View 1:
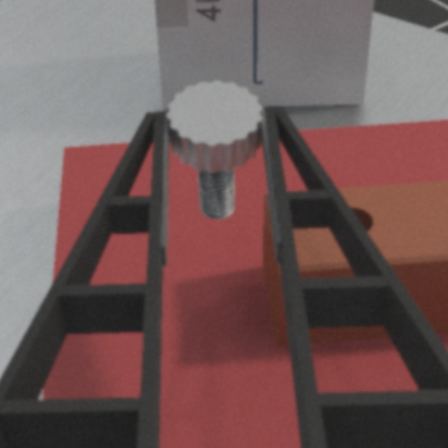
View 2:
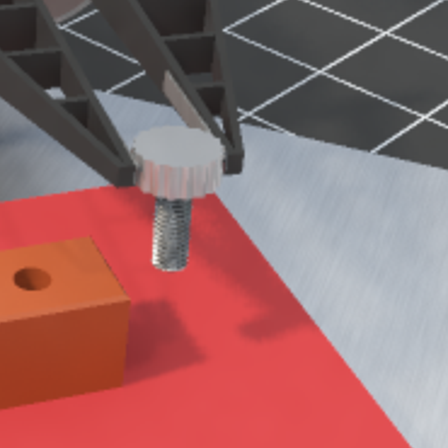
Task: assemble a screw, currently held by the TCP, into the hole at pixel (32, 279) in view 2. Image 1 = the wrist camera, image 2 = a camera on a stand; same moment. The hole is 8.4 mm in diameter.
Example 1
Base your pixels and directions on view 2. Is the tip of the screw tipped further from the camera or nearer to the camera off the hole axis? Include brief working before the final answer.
If it were straight, the screw would be seen about 54° from end-on
It's seen about 58° from end-on
Its top leans 58 - 54 = 4° further from the camera, so its tip points nearer to the camera
Final answer: Nearer
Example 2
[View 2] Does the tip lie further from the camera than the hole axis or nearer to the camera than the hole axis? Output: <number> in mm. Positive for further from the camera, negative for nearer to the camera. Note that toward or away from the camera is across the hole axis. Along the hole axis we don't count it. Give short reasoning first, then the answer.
View 2: tip at (169, 263), hole at (32, 279)
View 1: tip at (217, 207), hole at (354, 220)
Let g be the gap along the axis, d the offset away from view 2's camera, and s the offset to the right in view 2
s ≈ 29.2 mm
In view 2 it looks 5.2 mm out along the axis: 0.8 g + 0.6 d - 0.03 s = 5.2
In view 1 it looks -1.1 mm out along the axis: 0.71 g - 0.69 d + 0.09 s = -1.1
Solving: g = 2.0 mm, d = 7.5 mm
Final answer: 7.5
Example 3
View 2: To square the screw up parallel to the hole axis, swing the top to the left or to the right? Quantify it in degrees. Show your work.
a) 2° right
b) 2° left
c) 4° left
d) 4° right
Tip at (169, 263)
20 mm back along its center line: (175, 182)
If it were straight, that would be at (178, 186)
The difference has a component of 2.9 px to the left
At about 4.79 px/mm, that's 2.9 / 4.79 = 0.6 mm
Its top leans asin(0.6 / 20) = 2° that way, so its tip points to the right
Final answer: a
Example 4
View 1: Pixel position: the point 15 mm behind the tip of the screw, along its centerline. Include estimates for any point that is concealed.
(215, 159)
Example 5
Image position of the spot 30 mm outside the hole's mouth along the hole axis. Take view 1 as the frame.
(365, 112)
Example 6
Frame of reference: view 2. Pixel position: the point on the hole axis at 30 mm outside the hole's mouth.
(38, 162)
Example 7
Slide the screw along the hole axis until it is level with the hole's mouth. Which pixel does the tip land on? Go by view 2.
(168, 271)
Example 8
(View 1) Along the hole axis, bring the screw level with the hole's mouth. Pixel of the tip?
(217, 214)
